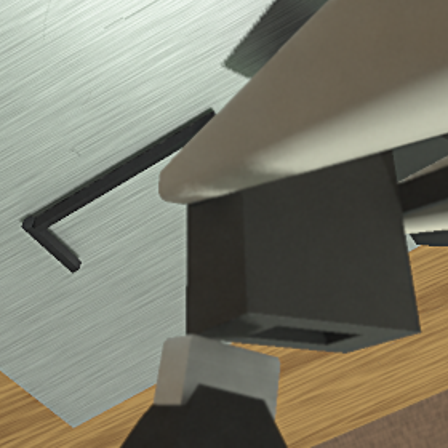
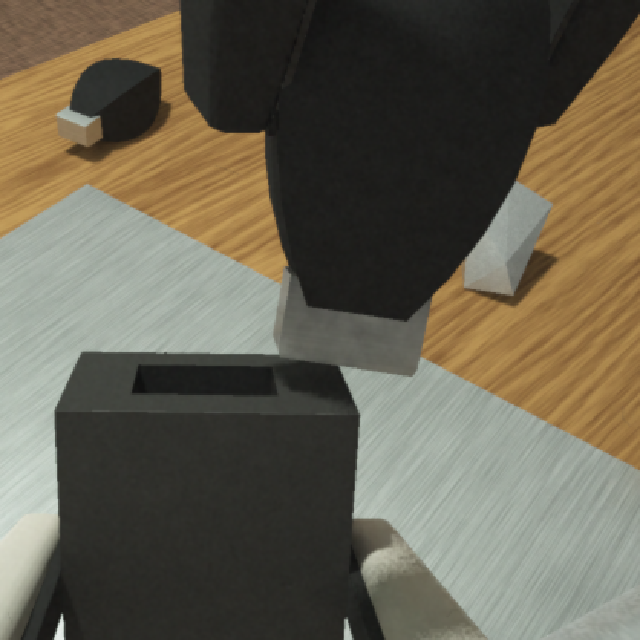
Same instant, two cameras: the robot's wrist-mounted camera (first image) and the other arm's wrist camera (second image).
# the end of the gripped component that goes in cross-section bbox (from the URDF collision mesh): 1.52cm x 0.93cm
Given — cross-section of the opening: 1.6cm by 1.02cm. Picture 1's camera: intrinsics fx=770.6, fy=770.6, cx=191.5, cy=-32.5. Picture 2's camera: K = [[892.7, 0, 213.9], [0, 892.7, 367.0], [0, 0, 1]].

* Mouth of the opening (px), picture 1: [303, 335]
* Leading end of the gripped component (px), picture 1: [221, 347]
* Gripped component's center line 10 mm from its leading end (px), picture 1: [211, 423]
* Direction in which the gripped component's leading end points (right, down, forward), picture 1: [0.17, -0.82, 0.55]
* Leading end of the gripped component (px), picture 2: [340, 358]
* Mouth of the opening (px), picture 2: [204, 379]
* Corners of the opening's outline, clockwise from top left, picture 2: [138, 364], [272, 366], [277, 396], [131, 394]
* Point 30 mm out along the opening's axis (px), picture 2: [208, 105]
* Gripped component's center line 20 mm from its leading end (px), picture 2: [373, 179]
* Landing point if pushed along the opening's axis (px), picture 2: [339, 383]
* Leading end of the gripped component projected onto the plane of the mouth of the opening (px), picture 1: [221, 326]

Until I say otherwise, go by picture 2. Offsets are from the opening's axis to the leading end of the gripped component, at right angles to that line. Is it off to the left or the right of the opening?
right

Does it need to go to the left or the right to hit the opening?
left

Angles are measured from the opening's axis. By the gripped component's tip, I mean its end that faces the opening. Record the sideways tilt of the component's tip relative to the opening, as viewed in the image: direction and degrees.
Left, 7°

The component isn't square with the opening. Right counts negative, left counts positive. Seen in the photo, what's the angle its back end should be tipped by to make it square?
7°

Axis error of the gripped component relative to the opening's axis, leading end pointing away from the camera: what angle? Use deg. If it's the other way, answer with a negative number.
-7

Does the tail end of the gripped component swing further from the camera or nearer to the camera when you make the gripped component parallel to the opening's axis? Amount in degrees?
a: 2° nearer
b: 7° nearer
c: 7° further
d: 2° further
b

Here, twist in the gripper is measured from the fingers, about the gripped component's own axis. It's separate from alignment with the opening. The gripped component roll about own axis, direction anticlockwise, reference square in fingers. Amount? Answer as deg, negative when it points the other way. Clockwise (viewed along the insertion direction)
-27

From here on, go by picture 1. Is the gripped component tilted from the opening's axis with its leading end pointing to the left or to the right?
Right

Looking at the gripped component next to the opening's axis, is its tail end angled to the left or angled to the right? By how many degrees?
10° left
